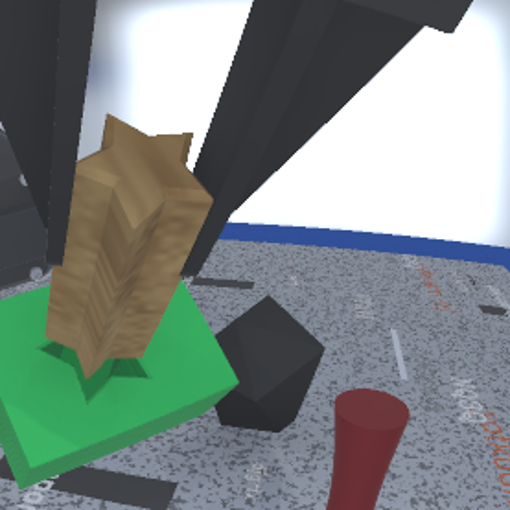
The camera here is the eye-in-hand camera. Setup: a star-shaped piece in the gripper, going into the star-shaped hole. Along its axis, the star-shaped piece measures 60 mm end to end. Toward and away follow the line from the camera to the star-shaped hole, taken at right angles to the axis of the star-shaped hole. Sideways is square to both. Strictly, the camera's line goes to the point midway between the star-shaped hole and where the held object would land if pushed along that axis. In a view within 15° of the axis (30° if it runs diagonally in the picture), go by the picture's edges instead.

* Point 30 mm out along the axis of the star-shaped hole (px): (134, 277)

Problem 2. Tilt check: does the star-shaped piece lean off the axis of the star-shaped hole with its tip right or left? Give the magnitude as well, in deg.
Right, 4°

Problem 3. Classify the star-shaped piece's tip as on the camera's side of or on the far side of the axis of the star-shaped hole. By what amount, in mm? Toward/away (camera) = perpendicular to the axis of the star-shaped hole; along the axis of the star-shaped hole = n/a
Far side, 1.2 mm

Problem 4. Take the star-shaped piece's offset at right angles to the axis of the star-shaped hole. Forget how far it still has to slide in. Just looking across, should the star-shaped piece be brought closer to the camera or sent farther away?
closer
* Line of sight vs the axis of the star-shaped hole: 29°
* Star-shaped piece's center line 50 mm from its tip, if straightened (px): (162, 195)
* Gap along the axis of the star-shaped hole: 1.6 mm
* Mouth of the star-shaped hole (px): (98, 346)

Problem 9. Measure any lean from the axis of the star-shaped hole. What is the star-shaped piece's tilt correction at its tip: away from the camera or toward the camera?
The tip needs 4° toward the camera.

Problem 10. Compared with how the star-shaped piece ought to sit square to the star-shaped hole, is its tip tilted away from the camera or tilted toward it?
Away from the camera
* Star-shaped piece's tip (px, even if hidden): (95, 335)

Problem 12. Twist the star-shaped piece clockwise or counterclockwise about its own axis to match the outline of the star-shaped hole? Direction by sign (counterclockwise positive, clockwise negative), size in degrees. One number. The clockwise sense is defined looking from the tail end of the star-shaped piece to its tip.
0
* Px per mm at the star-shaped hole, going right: 4.4
